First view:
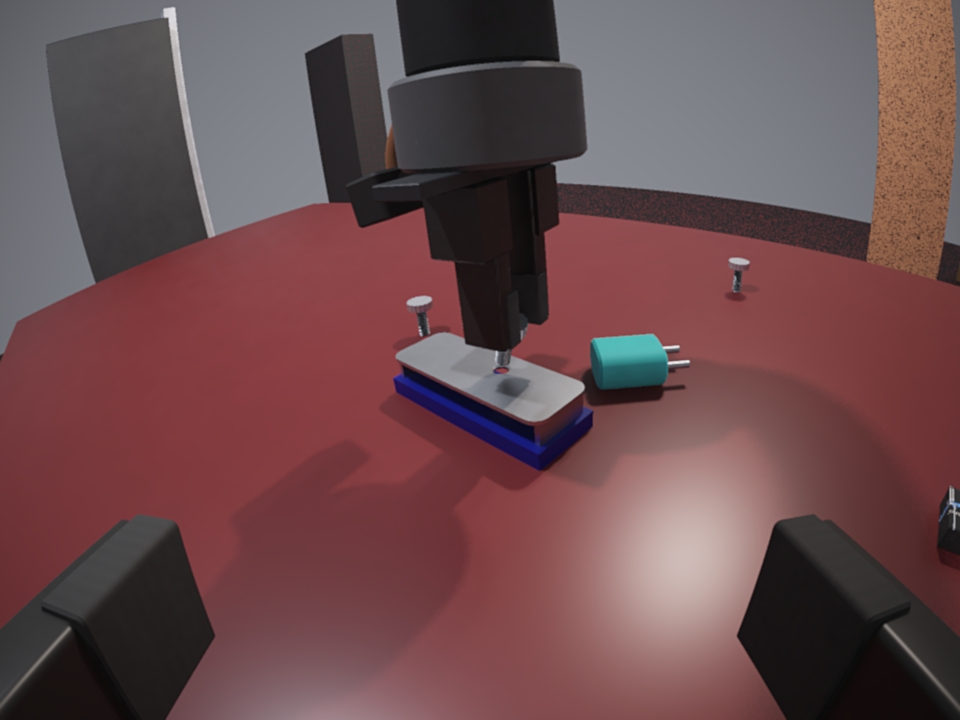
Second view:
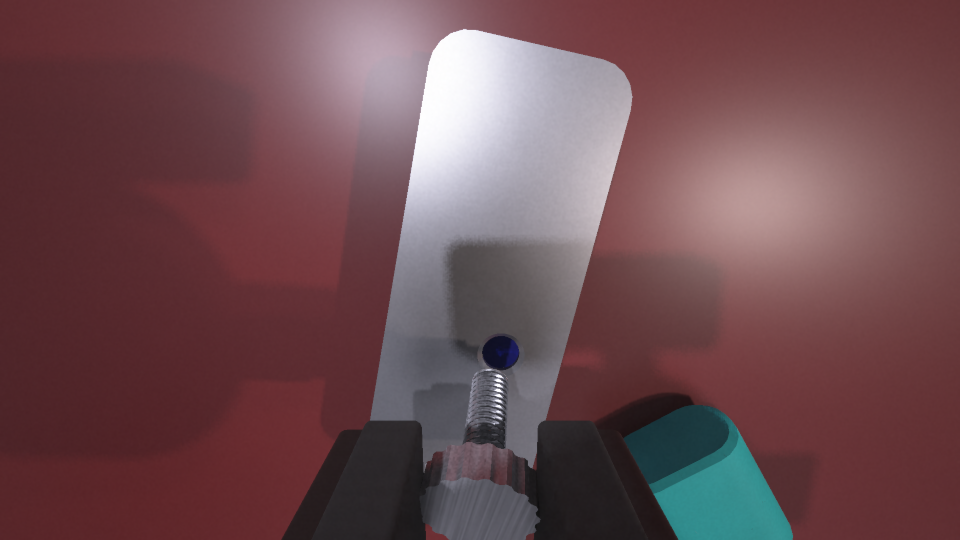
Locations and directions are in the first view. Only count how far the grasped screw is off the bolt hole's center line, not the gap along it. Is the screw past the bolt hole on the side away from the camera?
No
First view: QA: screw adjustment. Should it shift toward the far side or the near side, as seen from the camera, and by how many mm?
Far side, 4 mm
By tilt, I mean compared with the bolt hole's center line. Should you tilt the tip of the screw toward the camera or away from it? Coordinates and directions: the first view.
toward
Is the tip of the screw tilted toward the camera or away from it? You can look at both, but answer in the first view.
away
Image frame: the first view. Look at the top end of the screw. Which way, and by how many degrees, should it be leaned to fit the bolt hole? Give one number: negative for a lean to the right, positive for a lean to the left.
+11°
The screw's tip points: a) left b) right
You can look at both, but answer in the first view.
a
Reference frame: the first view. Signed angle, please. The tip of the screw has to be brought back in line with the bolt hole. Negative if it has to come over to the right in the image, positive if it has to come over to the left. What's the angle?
-11°
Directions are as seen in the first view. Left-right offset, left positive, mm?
-1 mm
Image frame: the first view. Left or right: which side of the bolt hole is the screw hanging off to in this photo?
right
